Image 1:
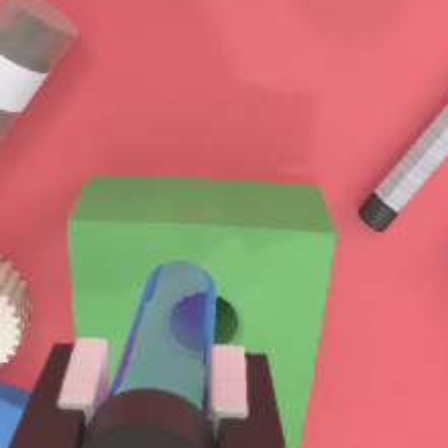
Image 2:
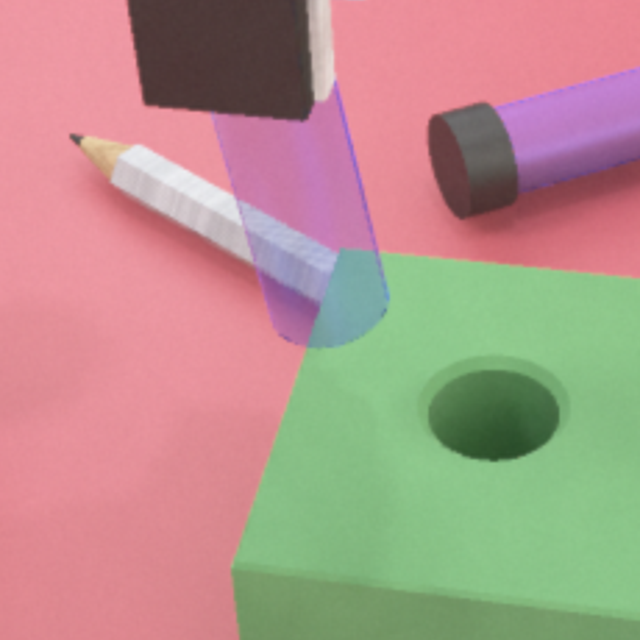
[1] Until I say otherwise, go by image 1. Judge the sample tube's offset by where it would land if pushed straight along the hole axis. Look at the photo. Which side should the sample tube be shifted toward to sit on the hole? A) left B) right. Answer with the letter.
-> B
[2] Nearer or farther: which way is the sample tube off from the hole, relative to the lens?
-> Nearer
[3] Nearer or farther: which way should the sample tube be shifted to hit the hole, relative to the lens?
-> Farther
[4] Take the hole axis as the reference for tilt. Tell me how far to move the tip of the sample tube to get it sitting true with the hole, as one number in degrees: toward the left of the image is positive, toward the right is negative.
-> 2°
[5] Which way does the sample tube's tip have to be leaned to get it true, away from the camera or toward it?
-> Toward
